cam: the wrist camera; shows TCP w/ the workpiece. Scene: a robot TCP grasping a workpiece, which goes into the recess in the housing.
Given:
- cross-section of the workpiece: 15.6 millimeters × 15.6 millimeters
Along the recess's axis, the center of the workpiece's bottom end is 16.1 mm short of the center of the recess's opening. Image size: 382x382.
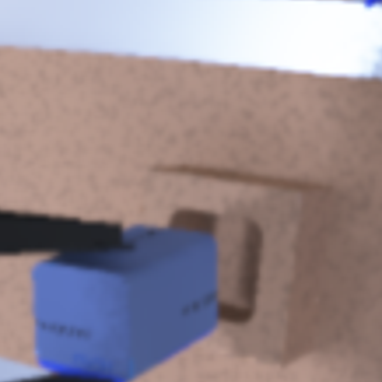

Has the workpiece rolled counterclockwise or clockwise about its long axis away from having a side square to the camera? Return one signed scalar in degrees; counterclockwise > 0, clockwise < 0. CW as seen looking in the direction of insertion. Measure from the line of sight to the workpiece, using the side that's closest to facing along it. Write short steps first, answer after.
Across its tip, its midline runs from (171, 228) to (172, 327)
Square to the camera, that would run from (149, 232) to (194, 324)
So it's rolled about 30° clockwise
Final answer: -30

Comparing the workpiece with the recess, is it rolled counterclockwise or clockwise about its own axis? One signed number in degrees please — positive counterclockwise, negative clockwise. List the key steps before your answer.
Across its tip, its midline runs from (171, 228) to (172, 327)
Matched to the recess, that would run from (174, 228) to (170, 326)
So it's rolled about 3° counterclockwise
Final answer: +3

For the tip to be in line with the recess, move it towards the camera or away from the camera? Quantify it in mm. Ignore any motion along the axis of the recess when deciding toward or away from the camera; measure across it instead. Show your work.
Tip at (172, 278), recess at (211, 265)
Gap along the axis ≈ 16.1 mm
Pushed straight in, it lands at (220, 266)
Its miss has a component of 8.5 px towards the camera
Scale that way ≈ 5.32 px/mm
Offset = 8.5 / 5.32 = 1.6 mm
Final answer: 1.6 mm away

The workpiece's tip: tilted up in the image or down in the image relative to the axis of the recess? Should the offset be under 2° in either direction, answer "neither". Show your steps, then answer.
Tip at (172, 278)
20 mm back along its center line: (98, 314)
If it were straight, that would be at (100, 296)
The difference has a component of 17.9 px down in the image
At about 7.3 px/mm, that's 17.9 / 7.3 = 2.5 mm
Its back end leans asin(2.5 / 20) = 7° that way, so its tip points up in the image
Final answer: up

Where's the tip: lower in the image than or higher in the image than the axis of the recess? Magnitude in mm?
0.5 mm lower
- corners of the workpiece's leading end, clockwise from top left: (128, 223), (217, 234), (217, 335), (130, 319)
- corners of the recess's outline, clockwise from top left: (170, 205), (264, 221), (252, 327), (160, 307)
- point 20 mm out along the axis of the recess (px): (149, 280)
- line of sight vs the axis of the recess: 28°
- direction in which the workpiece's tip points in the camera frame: [0.59, -0.21, 0.78]
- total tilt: 8°
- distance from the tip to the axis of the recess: 1.7 mm
